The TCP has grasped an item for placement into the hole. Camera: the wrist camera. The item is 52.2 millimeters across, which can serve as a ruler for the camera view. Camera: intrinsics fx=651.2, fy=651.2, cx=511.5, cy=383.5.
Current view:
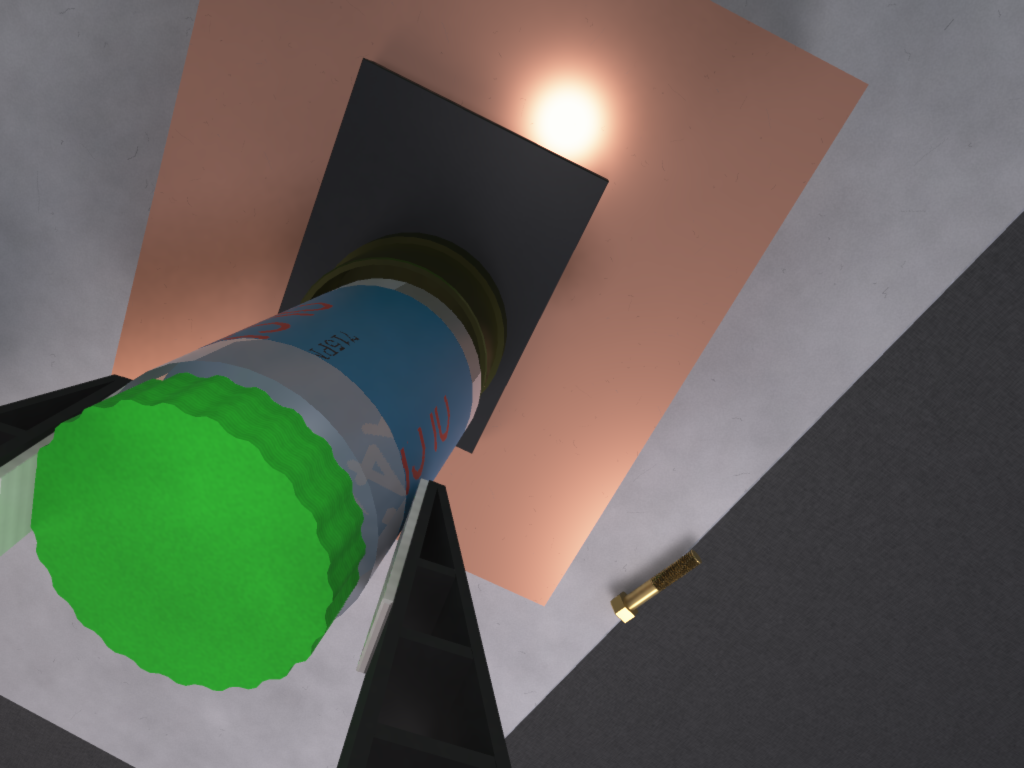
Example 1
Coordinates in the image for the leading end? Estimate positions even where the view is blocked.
(390, 371)
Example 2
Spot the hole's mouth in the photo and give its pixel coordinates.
(387, 358)
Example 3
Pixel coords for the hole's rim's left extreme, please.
(297, 355)
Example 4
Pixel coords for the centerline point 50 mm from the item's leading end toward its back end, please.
(302, 447)
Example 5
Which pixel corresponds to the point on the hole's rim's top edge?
(380, 264)
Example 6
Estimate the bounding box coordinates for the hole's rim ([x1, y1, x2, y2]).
[296, 264, 480, 442]
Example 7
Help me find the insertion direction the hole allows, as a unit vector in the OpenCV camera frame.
[0.10, -0.36, 0.93]
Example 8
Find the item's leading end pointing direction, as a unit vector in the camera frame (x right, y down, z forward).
[0.18, -0.32, 0.93]
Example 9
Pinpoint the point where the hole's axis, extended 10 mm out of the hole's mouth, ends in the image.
(377, 370)
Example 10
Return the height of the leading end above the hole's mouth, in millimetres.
8.6 mm
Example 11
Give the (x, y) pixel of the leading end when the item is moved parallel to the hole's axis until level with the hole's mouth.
(398, 361)
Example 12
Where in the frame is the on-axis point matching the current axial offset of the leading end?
(378, 368)
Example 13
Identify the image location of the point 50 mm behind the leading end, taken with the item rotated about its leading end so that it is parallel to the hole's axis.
(323, 454)
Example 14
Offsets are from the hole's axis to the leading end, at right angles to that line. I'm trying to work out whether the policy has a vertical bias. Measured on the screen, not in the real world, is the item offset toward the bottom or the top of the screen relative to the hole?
Bottom
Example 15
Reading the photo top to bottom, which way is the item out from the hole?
Toward the bottom
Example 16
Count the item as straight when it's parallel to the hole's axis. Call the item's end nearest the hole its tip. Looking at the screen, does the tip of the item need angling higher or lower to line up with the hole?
Higher
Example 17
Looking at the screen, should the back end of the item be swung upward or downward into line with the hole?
downward
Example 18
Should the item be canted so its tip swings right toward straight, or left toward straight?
Left
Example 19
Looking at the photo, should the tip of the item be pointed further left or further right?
It should be pointed further left.
